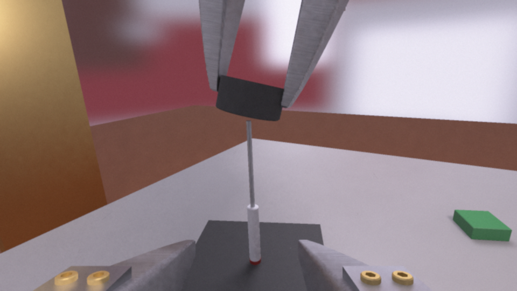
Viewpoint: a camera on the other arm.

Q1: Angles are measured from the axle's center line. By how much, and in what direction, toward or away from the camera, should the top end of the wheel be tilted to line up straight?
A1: 3.2° toward the camera

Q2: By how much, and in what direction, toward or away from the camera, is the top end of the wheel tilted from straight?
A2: 3.2° away from the camera

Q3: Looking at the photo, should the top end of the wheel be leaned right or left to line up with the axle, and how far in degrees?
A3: Left, 14.5°
